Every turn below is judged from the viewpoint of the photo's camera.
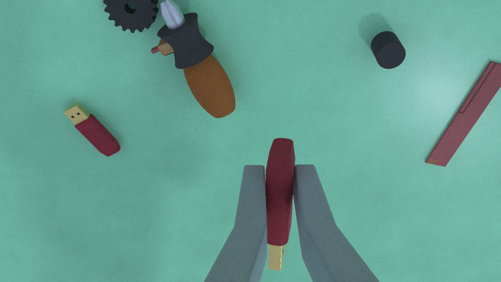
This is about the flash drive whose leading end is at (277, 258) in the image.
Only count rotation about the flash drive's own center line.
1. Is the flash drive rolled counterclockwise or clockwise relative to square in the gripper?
Clockwise
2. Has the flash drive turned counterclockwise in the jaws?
No
